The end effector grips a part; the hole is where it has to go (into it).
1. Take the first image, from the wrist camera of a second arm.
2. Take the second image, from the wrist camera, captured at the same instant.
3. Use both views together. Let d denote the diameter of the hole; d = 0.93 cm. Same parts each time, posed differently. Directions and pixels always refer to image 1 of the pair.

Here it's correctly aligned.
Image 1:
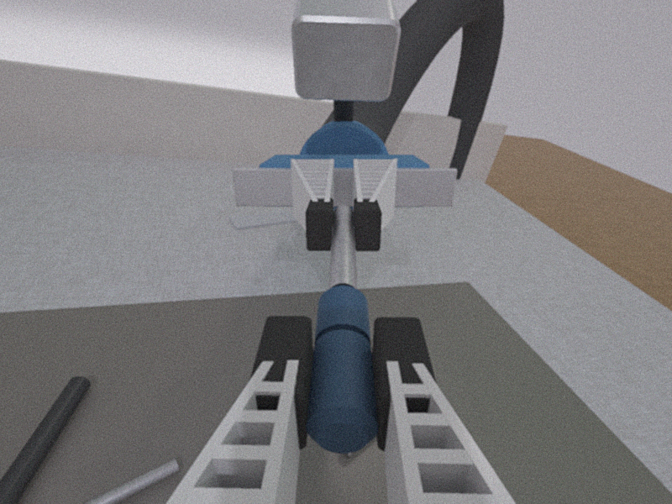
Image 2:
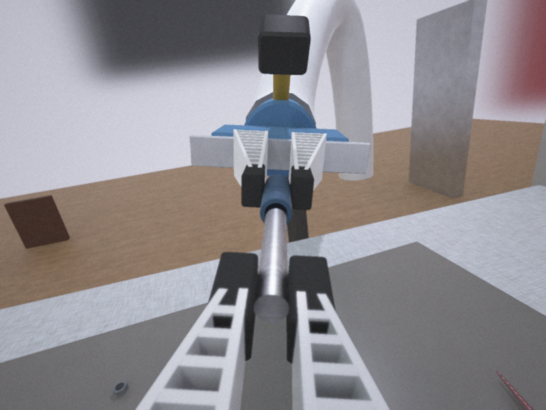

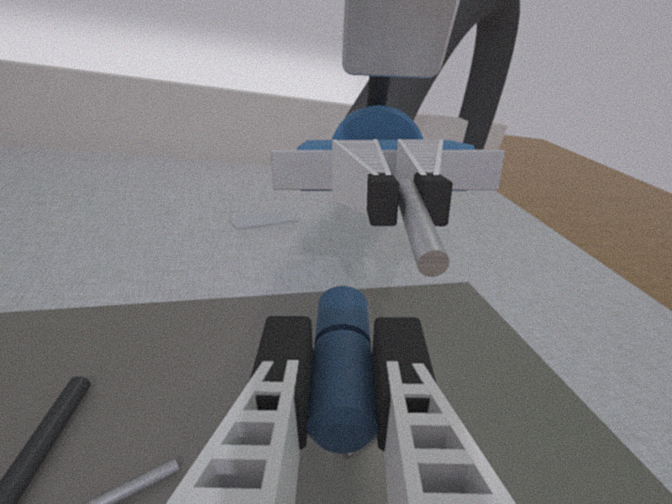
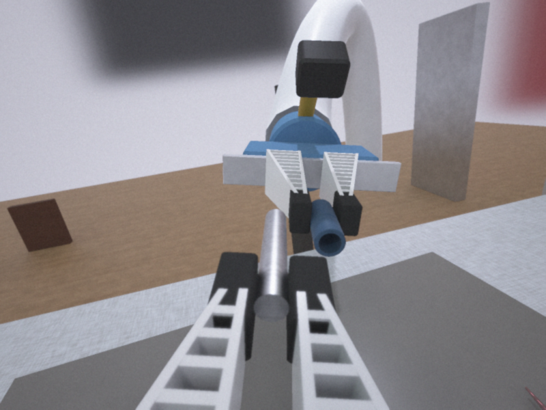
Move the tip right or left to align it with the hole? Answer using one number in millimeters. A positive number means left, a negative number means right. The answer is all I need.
24.1
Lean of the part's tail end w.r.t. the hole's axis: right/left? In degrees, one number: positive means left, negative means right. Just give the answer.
0
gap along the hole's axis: 2.8 mm

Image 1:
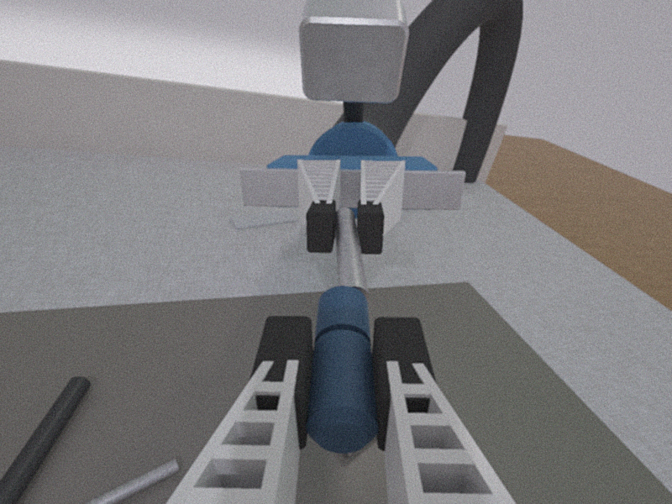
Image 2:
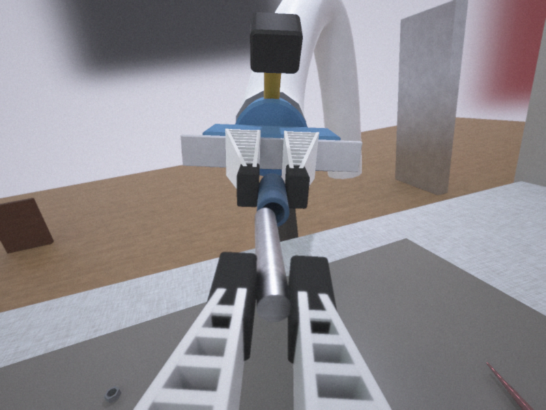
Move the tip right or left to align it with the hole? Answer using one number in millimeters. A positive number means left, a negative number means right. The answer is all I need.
3.0
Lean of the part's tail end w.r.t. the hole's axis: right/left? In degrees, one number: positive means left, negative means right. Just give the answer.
3
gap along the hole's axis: 3.4 mm

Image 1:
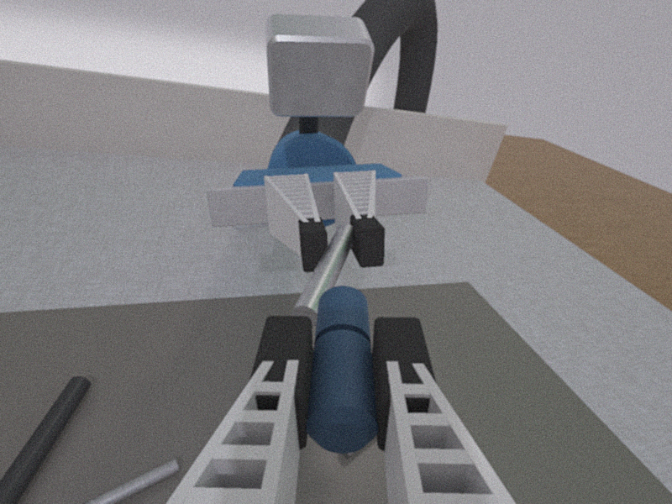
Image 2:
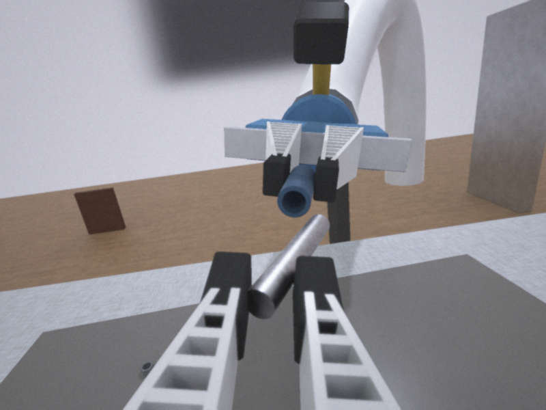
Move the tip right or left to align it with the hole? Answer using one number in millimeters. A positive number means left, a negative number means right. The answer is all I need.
-9.7
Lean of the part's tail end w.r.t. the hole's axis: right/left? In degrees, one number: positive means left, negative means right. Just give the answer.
-13
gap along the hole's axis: 2.6 mm
